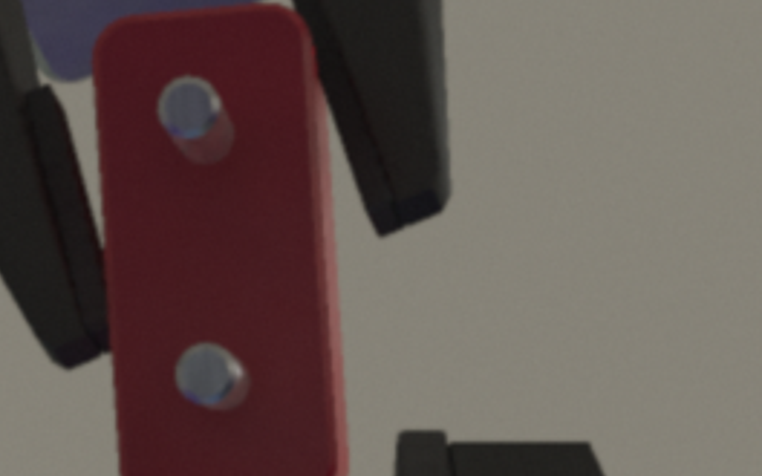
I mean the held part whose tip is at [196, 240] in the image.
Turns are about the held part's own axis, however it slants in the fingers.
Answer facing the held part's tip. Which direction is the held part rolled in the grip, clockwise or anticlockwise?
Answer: Clockwise

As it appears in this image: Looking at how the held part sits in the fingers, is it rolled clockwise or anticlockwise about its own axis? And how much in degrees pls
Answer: 18° clockwise

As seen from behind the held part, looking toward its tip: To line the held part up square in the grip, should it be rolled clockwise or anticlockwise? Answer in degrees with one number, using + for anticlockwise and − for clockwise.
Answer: -18
